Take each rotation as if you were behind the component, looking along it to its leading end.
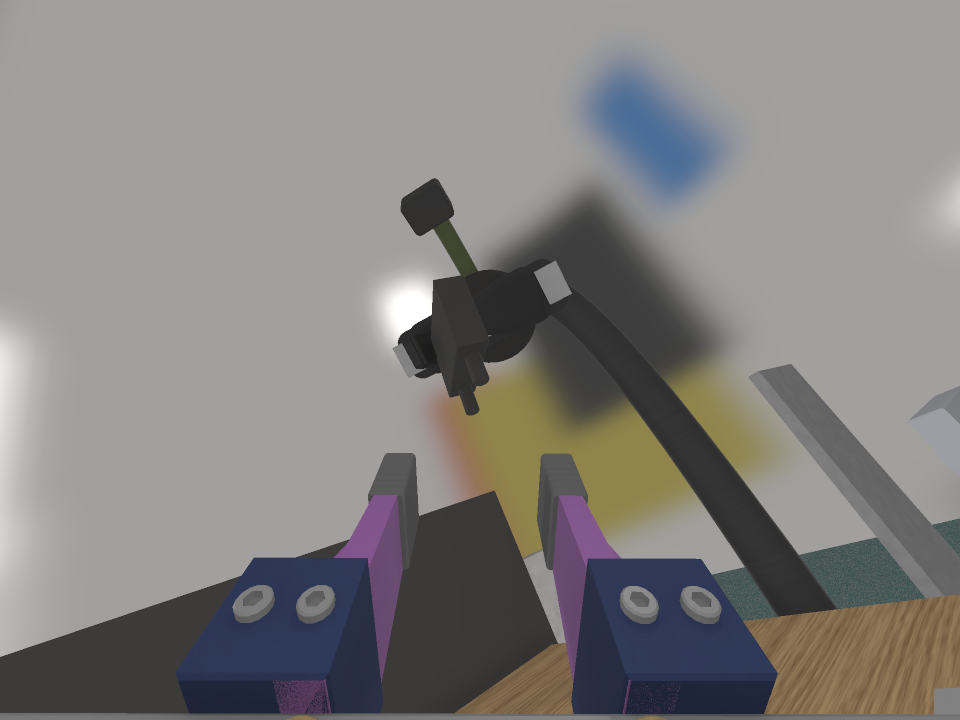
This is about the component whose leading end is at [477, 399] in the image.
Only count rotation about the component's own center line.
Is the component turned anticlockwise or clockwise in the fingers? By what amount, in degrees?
30.1° anticlockwise
